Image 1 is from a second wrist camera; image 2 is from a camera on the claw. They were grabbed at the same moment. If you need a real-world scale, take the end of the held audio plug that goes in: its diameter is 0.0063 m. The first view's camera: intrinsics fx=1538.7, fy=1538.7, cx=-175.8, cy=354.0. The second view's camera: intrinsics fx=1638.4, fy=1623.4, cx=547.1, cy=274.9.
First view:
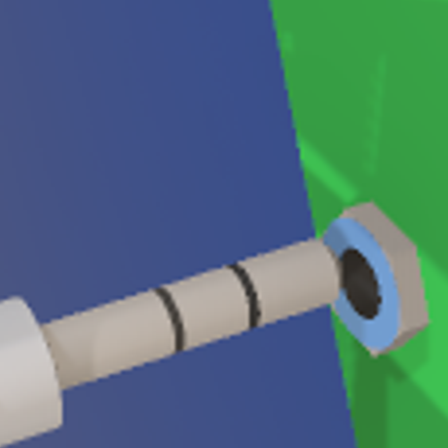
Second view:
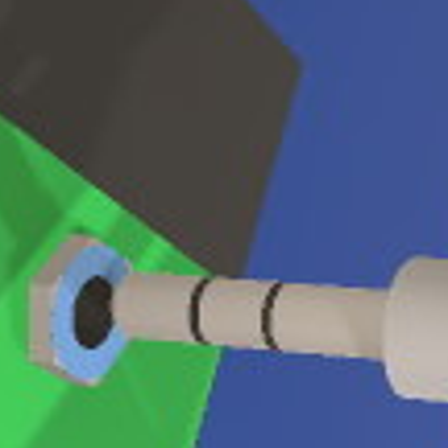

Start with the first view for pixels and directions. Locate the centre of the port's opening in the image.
x=359, y=283
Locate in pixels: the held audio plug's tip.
x=331, y=267
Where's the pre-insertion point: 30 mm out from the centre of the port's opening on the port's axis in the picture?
x=66, y=378
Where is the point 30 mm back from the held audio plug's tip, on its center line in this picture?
x=35, y=362
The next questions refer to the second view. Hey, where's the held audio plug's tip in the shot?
x=123, y=303
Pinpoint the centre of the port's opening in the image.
x=94, y=312
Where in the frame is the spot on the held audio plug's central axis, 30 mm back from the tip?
x=412, y=327
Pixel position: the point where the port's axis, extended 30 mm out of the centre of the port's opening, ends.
x=382, y=350
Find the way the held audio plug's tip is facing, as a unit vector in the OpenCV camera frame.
[-0.95, -0.07, 0.32]
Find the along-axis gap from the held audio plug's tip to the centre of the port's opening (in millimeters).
2 mm
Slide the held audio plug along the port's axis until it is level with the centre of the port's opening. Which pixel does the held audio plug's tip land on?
x=109, y=301
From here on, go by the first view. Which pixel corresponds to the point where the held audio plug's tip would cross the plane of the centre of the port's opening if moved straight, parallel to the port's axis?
x=346, y=262
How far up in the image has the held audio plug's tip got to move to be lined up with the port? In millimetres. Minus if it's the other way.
-2
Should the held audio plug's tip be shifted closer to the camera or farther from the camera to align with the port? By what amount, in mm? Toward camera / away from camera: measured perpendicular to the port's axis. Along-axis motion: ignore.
Closer, 1 mm
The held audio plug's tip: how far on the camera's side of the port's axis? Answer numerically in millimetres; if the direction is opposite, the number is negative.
-1
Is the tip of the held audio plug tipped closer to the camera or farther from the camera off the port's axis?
Closer
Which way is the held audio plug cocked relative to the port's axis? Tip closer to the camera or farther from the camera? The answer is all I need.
Closer
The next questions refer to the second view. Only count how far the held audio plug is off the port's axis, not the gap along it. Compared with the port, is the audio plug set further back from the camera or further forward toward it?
Further back
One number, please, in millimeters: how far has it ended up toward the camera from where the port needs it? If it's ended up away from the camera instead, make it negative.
-2 mm
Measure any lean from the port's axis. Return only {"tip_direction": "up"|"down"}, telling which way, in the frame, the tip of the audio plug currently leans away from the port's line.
{"tip_direction": "down"}
